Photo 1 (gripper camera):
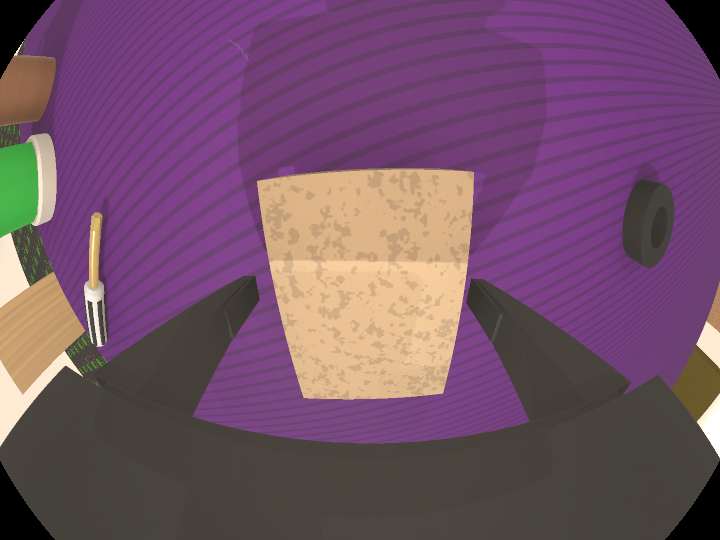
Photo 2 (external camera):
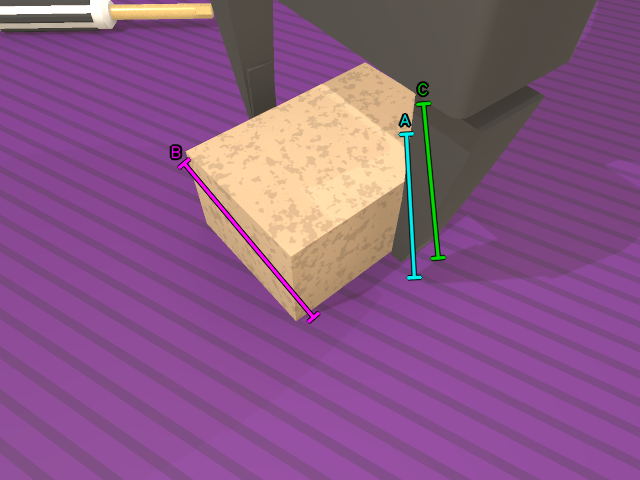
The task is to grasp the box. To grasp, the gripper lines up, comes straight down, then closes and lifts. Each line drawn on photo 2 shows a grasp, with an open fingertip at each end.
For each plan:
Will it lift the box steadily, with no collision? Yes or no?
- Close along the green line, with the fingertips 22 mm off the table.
No
